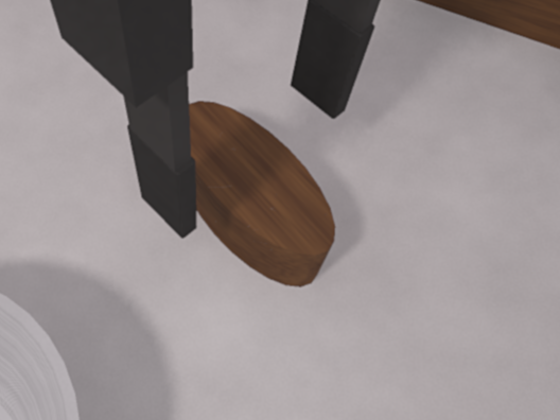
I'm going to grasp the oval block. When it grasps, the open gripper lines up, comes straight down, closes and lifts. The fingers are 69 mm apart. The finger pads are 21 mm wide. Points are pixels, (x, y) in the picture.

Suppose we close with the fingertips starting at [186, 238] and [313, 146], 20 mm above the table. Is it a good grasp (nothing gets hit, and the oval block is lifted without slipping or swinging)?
Yes
